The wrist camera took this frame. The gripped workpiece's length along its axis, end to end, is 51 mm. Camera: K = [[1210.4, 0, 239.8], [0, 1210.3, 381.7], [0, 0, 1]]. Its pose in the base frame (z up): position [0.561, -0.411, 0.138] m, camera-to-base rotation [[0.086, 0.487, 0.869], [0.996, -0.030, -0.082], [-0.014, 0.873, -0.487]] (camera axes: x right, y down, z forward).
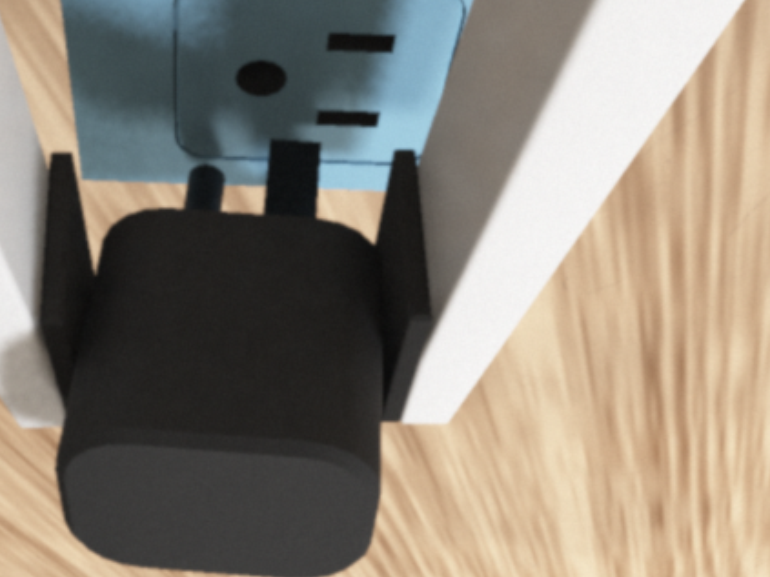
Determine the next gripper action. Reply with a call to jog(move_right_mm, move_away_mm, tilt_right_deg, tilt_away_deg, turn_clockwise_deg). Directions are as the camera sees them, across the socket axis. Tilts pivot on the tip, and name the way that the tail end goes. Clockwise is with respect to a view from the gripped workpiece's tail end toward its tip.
jog(7.1, -15.0, 4, 9, 2)

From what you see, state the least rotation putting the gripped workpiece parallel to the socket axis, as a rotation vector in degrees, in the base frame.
[-3, 10, 0]

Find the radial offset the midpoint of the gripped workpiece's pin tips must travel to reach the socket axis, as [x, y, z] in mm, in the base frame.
[-14.6, 7.9, 0.0]

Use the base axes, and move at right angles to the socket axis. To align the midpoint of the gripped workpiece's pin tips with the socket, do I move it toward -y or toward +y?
+y

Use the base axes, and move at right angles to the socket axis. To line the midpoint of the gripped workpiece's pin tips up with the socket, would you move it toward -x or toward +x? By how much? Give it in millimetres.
-x, 14.6 mm

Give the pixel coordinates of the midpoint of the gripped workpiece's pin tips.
[252, 178]

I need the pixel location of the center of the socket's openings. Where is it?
[310, 80]

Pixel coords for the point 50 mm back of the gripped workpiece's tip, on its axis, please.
[216, 509]

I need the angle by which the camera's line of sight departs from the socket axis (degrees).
47 deg

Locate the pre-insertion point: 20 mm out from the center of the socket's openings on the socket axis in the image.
[313, 217]

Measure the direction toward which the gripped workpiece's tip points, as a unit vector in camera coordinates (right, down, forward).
[0.08, -0.78, 0.62]

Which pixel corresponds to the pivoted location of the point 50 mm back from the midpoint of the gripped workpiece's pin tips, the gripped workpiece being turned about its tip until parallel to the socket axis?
[248, 545]

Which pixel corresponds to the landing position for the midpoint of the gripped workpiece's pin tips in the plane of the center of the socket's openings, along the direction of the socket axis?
[253, 163]

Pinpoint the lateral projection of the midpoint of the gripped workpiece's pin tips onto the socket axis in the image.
[311, 96]
